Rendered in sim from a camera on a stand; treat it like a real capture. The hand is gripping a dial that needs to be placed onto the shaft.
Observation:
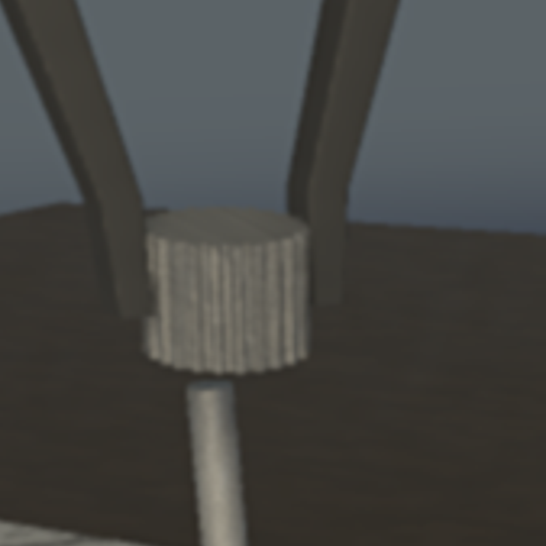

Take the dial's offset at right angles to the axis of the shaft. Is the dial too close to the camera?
Yes.

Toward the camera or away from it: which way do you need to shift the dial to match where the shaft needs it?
Away

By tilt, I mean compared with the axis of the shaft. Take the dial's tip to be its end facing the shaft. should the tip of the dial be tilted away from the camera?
no

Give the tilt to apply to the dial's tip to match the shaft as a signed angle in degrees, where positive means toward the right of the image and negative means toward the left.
+3.4°

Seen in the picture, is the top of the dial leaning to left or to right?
right

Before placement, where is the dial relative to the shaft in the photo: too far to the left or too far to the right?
It's too far to the right.
